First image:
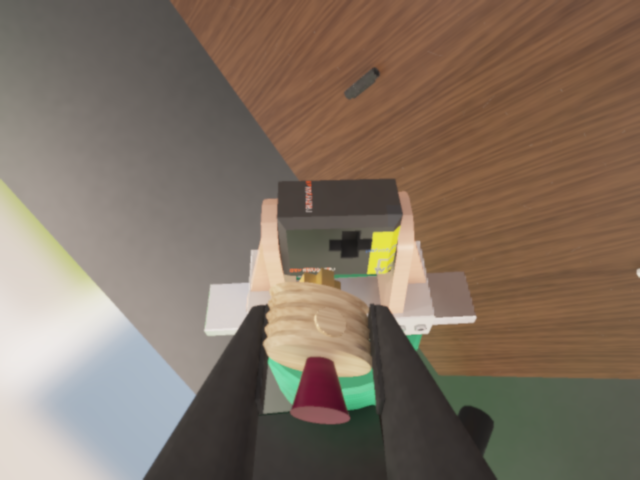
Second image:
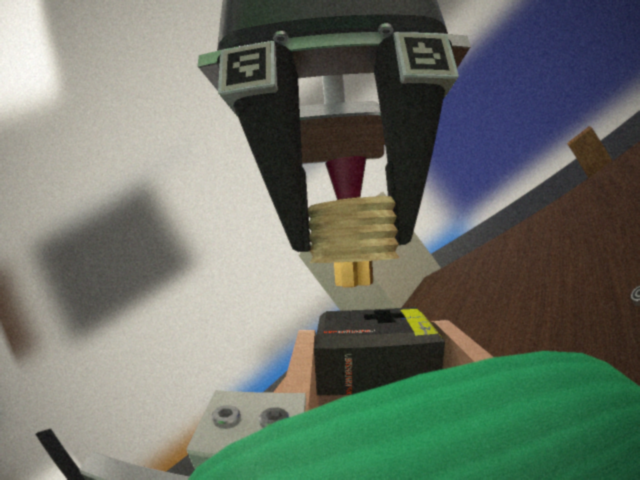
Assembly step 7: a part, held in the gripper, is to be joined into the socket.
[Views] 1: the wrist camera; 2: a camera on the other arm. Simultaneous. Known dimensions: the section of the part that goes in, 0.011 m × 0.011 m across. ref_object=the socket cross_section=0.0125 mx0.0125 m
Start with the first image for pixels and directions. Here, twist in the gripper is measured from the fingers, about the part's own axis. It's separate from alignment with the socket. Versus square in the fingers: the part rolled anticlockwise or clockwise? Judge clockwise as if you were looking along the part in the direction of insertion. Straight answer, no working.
clockwise
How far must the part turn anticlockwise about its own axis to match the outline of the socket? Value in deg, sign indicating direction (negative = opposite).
22
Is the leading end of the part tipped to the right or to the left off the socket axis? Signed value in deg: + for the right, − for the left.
1
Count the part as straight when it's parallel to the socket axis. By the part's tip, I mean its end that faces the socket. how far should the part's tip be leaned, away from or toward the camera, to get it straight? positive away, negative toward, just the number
-6°
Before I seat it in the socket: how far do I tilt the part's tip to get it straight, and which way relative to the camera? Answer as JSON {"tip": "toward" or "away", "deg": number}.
{"tip": "toward", "deg": 6}
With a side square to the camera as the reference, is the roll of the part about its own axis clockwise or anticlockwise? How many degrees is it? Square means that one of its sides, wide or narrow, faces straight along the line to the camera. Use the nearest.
22° clockwise
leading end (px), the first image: (320, 280)
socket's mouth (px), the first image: (350, 245)
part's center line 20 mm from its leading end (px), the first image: (320, 342)
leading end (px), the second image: (354, 284)
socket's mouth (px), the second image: (384, 316)
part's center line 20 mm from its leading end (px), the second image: (350, 218)
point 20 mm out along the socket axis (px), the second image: (384, 253)
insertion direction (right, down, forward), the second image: [0.04, 1.00, 0.08]
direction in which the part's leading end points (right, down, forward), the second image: [0.07, 1.00, -0.02]
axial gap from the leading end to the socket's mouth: 11 mm
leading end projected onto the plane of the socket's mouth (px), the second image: (355, 319)
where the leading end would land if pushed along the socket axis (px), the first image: (319, 249)
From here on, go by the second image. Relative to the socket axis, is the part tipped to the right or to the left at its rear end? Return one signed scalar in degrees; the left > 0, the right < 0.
2
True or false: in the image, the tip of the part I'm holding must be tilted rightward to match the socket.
False
